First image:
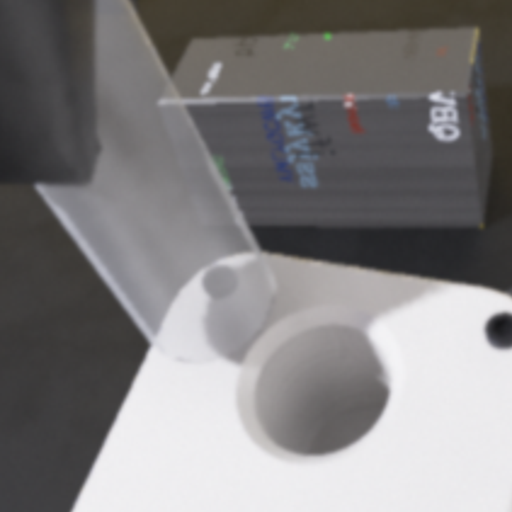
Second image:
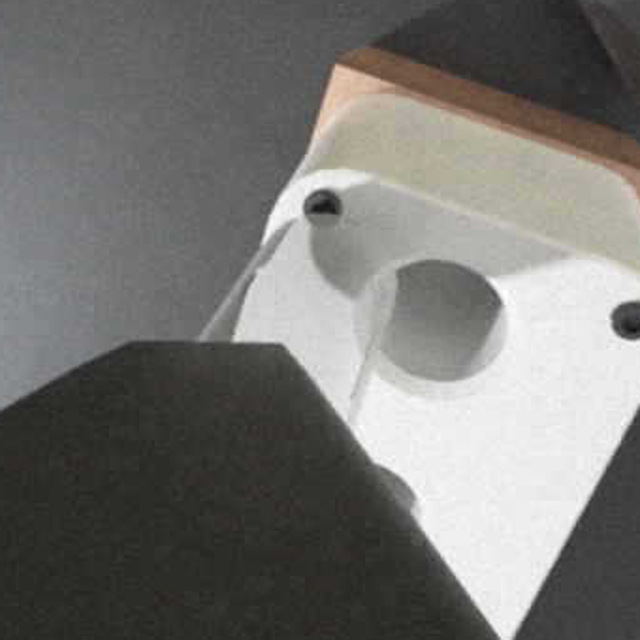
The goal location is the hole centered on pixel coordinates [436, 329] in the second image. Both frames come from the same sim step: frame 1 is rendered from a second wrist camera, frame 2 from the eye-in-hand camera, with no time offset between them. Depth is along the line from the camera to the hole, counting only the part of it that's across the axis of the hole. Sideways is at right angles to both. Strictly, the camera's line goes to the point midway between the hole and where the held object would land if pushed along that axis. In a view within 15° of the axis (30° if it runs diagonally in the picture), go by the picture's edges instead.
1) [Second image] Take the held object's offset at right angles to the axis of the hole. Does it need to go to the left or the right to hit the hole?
right
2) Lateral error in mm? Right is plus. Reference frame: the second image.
-13 mm
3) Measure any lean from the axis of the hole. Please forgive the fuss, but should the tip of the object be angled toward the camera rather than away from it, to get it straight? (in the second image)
Yes
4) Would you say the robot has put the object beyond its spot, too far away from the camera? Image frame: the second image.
No
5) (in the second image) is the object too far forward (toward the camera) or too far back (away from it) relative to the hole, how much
too far forward, 5 mm
